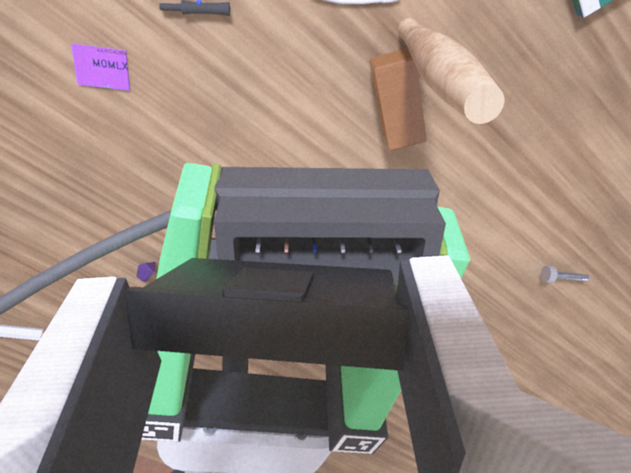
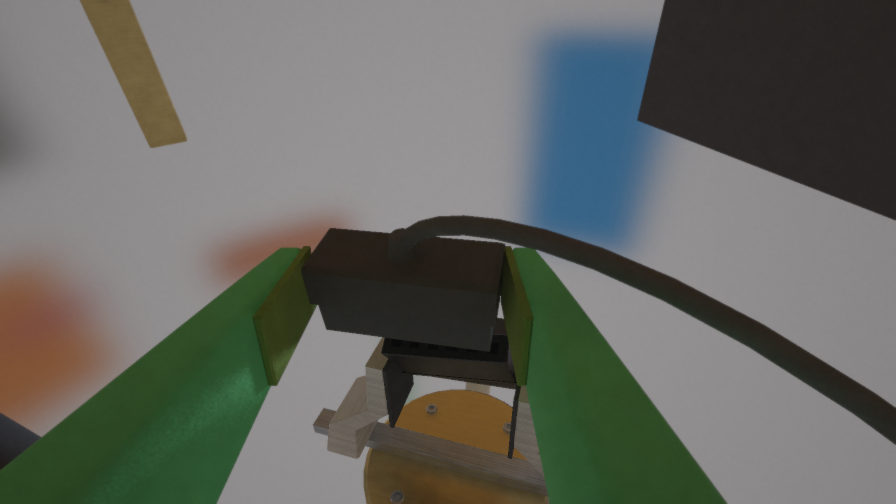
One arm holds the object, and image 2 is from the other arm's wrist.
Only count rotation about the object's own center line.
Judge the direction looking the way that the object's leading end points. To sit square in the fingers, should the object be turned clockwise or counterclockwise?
counterclockwise
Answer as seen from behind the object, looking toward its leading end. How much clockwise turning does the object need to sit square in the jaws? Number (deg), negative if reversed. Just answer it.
-6
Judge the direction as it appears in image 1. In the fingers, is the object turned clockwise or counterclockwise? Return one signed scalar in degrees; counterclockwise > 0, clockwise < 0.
-6
